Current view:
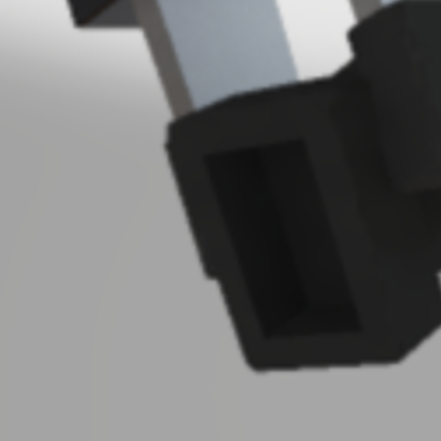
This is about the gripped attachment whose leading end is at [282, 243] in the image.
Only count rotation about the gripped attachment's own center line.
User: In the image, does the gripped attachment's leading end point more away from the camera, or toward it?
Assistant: Toward

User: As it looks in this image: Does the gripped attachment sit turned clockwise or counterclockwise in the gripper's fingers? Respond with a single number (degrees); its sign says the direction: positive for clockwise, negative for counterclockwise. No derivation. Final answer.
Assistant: 15

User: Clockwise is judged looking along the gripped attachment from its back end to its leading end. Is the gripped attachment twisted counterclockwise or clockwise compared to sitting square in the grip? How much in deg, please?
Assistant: 15° counterclockwise

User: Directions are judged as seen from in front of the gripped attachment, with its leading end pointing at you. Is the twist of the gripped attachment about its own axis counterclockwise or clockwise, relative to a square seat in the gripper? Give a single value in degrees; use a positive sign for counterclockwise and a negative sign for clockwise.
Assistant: -15
